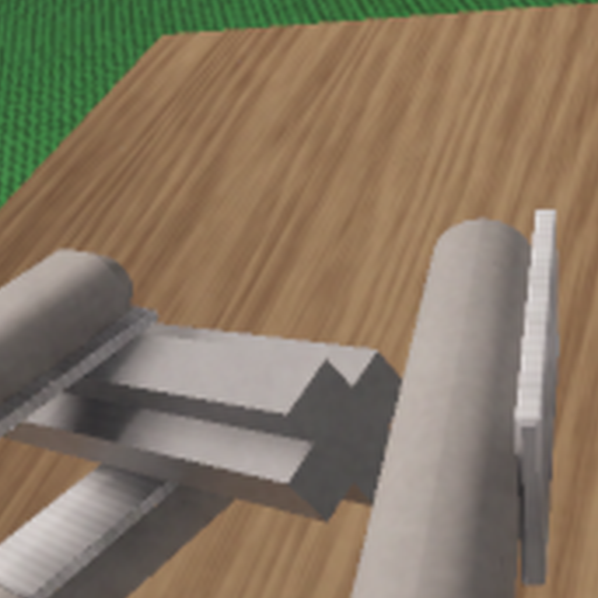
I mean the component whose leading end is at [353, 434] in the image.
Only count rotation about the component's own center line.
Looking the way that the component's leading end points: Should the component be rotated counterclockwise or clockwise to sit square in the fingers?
counterclockwise
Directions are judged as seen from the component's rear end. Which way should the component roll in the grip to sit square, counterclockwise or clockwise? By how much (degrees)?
counterclockwise, 14°
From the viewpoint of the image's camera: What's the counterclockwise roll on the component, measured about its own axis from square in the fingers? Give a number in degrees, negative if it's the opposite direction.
14
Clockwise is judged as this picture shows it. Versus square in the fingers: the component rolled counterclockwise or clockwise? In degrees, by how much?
counterclockwise, 14°
